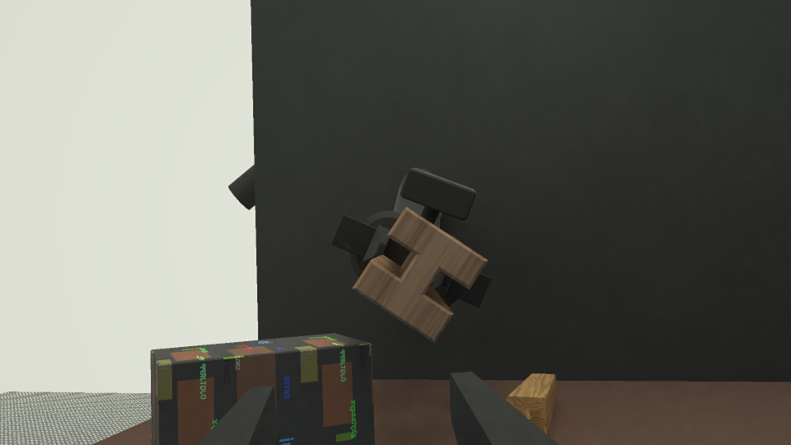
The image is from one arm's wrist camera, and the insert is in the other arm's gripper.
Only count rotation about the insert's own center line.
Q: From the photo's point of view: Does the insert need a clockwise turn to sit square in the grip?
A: No
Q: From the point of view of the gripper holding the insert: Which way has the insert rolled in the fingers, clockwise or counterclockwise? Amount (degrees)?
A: Counterclockwise, 10 degrees
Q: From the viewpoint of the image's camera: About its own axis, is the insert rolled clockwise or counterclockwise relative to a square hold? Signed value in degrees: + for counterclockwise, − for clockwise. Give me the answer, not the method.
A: -10
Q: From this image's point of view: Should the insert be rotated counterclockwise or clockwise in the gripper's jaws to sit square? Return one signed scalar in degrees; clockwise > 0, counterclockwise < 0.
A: -10
